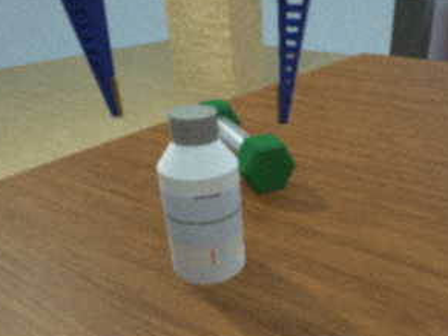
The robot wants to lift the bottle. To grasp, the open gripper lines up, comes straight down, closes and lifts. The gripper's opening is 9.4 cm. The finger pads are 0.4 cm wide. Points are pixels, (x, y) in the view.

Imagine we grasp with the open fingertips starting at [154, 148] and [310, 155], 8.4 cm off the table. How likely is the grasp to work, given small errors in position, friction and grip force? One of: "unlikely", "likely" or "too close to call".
too close to call
